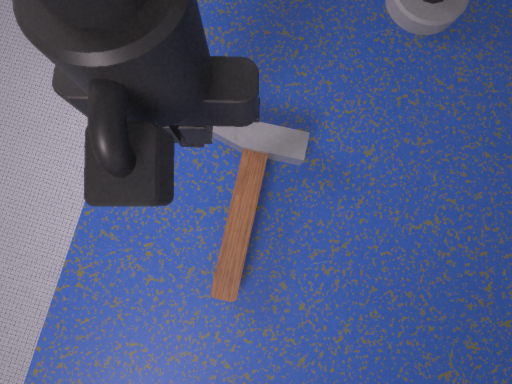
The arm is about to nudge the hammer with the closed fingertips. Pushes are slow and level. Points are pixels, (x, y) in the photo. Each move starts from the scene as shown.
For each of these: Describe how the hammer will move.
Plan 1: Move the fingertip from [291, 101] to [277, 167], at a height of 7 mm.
It slides, and turns clockwise by about 35° (seen from above).
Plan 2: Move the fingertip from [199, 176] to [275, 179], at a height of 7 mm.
It slides, and turns counterclockwise by about 50° (seen from above).
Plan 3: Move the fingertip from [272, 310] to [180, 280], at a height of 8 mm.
It slides, and turns clockwise by about 25° (seen from above).
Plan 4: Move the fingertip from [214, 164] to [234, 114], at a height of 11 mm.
It slides, and turns clockwise by about 40° (seen from above).
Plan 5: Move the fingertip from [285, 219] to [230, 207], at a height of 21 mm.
It slides, and turns clockwise by about 25° (seen from above).
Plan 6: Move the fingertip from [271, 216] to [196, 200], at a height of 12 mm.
It slides, and turns clockwise by about 45° (seen from above).
